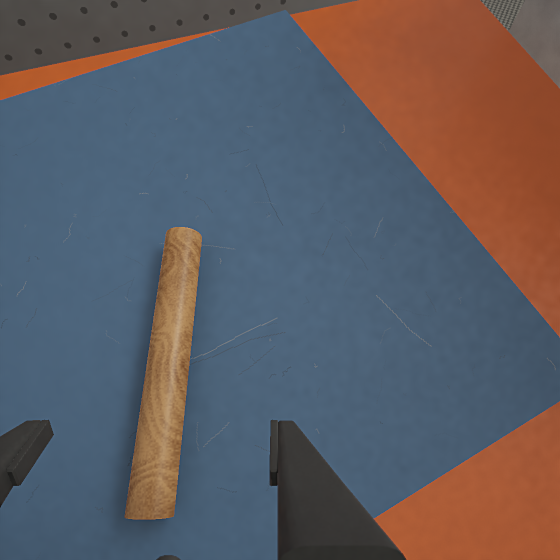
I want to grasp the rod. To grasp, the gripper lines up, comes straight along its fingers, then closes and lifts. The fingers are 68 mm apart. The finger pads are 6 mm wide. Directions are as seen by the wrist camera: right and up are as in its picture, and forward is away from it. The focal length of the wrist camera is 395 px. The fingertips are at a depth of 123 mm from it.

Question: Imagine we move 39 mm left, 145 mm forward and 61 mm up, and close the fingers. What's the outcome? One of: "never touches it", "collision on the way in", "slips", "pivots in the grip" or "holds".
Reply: holds

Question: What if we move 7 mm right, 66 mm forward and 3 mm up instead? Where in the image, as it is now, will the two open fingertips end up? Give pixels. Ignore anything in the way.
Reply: [146, 369] and [289, 369]

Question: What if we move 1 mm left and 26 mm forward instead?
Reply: [88, 401] and [269, 401]
